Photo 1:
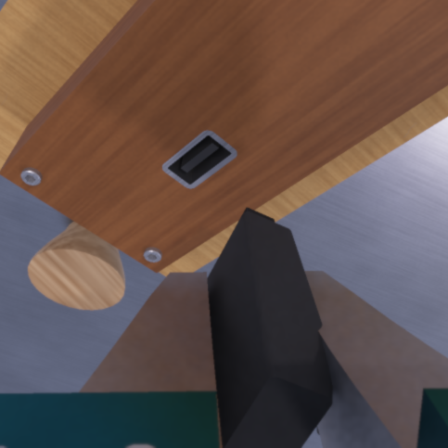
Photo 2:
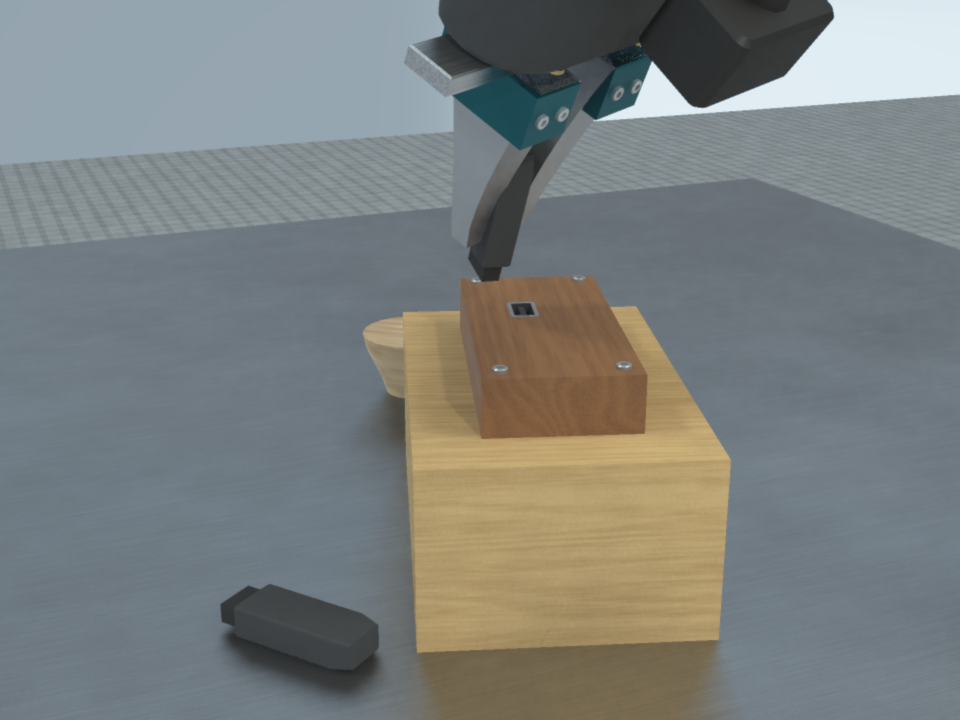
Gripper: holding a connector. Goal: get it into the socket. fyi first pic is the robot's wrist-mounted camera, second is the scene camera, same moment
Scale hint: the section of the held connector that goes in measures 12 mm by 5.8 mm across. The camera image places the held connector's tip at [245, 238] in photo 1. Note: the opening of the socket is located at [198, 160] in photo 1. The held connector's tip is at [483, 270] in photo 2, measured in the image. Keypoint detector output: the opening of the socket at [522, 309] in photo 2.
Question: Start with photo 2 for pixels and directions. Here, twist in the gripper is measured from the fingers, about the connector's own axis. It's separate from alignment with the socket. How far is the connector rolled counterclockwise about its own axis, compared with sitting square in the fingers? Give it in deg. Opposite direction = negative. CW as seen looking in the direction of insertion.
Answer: -25

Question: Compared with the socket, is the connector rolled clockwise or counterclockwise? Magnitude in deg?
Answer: 18 deg counterclockwise

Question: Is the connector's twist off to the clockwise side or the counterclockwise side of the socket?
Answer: counterclockwise

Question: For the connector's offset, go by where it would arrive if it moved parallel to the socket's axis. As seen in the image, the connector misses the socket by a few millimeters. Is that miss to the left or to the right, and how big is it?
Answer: To the left, 12.2 mm

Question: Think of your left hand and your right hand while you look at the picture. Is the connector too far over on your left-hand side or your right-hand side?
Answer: It's too far over on the left-hand side.

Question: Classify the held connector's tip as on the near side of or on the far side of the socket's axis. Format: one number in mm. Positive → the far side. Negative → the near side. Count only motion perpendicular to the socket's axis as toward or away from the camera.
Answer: -3.0

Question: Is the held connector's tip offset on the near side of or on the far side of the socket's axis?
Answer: near side

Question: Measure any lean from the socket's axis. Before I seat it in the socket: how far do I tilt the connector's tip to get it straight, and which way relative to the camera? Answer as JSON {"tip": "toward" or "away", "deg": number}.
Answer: {"tip": "toward", "deg": 19}

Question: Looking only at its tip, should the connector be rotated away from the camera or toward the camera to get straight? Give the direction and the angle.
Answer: Toward the camera, 19°
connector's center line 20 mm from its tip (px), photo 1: [255, 300]
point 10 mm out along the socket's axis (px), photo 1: [192, 195]
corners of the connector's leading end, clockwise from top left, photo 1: [246, 206], [274, 218], [245, 269], [217, 258]
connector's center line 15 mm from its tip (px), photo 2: [492, 229]
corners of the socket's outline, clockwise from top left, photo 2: [510, 303], [530, 303], [535, 315], [514, 315]
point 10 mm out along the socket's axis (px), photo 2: [522, 278]
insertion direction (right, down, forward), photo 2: [0.00, 0.94, 0.34]
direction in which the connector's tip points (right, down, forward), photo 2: [-0.19, 0.77, 0.61]
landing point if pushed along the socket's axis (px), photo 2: [483, 312]
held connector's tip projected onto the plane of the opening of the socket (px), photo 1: [249, 189]

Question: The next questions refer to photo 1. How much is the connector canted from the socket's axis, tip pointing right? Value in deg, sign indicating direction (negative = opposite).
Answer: -4

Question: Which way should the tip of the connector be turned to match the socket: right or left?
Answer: Right
